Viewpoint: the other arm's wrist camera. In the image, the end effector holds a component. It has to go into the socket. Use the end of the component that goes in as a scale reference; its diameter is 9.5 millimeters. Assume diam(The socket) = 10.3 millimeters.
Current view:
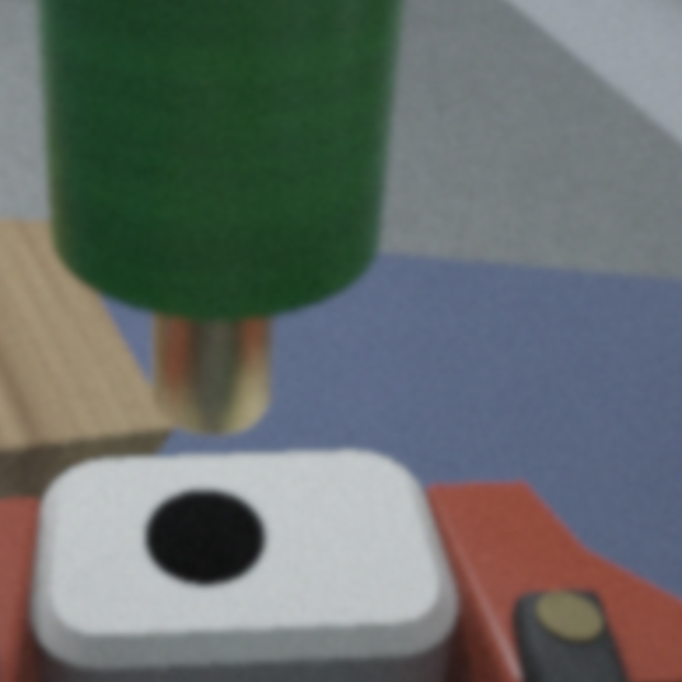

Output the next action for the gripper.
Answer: It's lined up and straight, so push it straight in.

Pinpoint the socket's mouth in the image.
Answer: [205, 534]

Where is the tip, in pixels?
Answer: [211, 396]

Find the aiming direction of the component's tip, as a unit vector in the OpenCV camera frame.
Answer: [-0.01, 0.88, 0.47]

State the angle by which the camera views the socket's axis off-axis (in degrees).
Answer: 42°

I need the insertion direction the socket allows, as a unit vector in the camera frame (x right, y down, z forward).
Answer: [-0.01, 0.89, 0.47]

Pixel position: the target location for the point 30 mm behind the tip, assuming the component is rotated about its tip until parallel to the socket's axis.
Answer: [218, 44]

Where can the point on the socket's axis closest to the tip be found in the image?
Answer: [207, 395]

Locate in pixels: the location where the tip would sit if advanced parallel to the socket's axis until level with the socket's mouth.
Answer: [209, 535]
